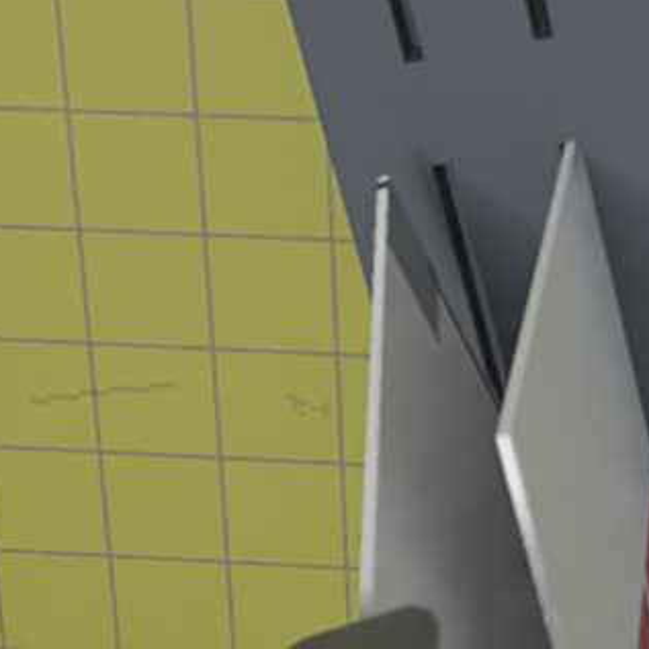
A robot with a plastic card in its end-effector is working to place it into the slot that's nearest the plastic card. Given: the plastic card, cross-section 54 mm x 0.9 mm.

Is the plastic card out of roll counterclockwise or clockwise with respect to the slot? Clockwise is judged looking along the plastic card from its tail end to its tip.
counterclockwise

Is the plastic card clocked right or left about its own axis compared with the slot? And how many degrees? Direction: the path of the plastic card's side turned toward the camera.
left, 8°

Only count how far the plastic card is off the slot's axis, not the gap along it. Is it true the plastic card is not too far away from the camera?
Yes

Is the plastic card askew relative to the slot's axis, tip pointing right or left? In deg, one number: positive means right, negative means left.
-10

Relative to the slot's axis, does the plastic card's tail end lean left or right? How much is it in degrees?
right, 10°

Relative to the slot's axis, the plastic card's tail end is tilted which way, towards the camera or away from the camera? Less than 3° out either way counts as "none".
away

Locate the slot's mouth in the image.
(506, 413)

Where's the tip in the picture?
(493, 398)

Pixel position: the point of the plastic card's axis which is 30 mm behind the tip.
(504, 617)

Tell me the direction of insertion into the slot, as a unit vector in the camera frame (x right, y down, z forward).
[0.07, -0.35, 0.94]

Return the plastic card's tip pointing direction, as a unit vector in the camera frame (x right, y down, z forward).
[-0.08, -0.45, 0.89]

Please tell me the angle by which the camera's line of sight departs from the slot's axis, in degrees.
32°

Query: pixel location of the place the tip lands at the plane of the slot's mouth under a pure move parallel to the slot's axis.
(499, 375)
